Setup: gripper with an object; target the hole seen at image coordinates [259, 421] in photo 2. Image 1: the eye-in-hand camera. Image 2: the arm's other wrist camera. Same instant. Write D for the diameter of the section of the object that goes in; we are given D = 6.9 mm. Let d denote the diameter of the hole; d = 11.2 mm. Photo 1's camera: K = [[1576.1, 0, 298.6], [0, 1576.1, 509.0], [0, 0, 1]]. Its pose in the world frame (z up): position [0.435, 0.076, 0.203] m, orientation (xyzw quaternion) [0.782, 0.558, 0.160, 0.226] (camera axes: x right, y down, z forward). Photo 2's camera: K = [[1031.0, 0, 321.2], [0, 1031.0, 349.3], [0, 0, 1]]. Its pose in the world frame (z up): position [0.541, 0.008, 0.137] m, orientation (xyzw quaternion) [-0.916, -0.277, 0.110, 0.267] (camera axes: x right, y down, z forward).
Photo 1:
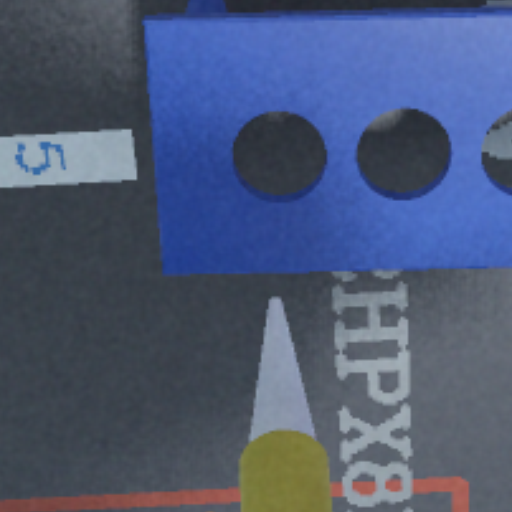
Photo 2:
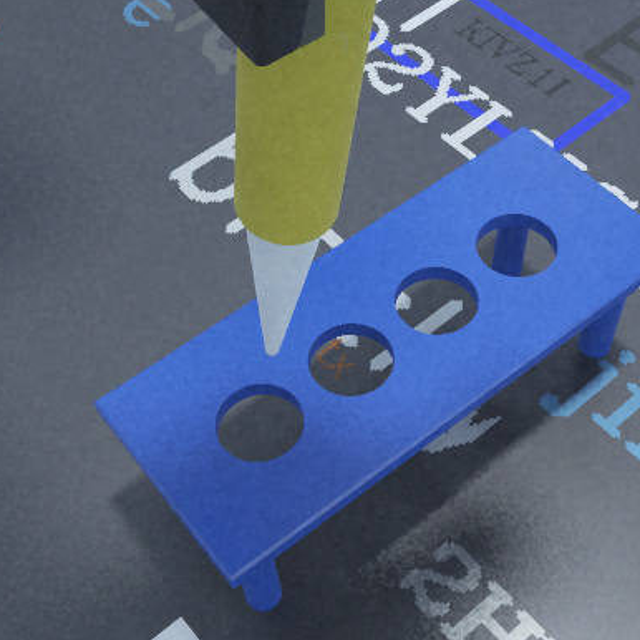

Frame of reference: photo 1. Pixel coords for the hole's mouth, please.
(279, 157)
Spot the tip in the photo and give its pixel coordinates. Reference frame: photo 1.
(275, 302)
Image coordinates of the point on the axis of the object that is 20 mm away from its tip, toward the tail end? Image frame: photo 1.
(281, 422)
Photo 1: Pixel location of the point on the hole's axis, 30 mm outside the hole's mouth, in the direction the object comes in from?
(275, 260)
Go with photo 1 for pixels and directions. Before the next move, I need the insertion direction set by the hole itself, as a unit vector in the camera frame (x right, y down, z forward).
[0.00, -0.53, 0.85]
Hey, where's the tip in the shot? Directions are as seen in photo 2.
(272, 349)
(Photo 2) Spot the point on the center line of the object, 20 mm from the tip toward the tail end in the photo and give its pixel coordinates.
(282, 242)
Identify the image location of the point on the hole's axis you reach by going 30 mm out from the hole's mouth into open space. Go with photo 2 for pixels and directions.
(228, 274)
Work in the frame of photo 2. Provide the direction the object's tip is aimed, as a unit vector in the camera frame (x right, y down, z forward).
[-0.09, 0.45, 0.89]
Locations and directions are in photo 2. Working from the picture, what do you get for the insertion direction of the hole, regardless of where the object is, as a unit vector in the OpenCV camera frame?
[0.05, 0.55, 0.83]
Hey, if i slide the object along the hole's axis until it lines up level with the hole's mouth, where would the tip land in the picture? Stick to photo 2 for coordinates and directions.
(291, 462)
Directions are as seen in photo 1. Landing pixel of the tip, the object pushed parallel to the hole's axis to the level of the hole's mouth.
(278, 214)
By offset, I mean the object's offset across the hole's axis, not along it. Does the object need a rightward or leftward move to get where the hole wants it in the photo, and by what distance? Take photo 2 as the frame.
Leftward, 2.9 mm
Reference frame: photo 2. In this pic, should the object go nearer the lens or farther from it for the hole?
Farther
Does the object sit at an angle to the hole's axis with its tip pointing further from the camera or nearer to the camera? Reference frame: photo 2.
Further
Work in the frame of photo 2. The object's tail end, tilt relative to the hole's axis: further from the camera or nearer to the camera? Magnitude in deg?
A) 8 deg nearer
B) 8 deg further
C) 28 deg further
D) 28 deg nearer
A
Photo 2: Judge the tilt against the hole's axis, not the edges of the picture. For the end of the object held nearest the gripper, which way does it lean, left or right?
right
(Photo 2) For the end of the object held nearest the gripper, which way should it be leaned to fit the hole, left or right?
left
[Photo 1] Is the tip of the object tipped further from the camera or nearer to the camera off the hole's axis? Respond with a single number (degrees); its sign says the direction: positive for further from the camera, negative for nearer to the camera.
-10
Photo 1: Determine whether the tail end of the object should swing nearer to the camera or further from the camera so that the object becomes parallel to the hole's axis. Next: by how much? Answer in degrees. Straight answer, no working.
10 deg nearer
